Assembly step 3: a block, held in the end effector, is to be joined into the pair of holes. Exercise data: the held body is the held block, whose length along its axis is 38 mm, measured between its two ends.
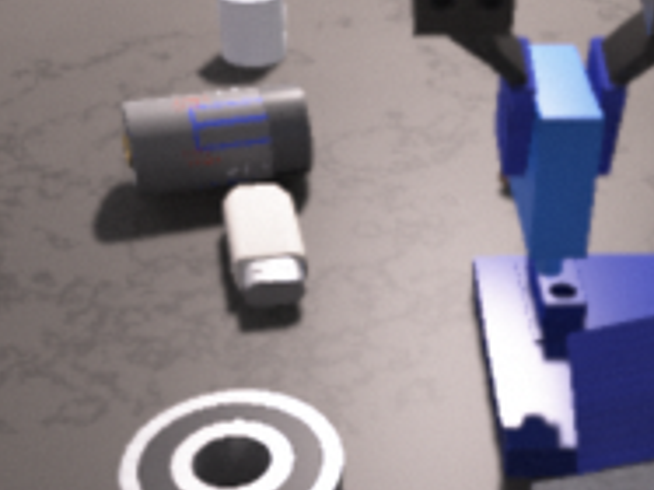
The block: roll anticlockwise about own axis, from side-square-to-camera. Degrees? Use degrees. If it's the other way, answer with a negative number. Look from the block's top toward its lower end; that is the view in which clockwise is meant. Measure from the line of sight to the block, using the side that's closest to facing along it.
+11

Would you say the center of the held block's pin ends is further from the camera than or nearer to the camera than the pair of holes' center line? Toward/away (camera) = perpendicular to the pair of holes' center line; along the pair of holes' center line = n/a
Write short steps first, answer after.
Lower end at (542, 248), pair of holes at (556, 269)
Gap along the axis ≈ 18.8 mm
Pushed straight in, it lands at (535, 319)
Its miss has a component of 51.8 px nearer to the camera
Scale that way ≈ 2.44 px/mm
Offset = 51.8 / 2.44 = 21.2 mm
Answer: nearer
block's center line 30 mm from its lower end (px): (555, 118)
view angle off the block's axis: 58°
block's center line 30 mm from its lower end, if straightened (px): (555, 118)
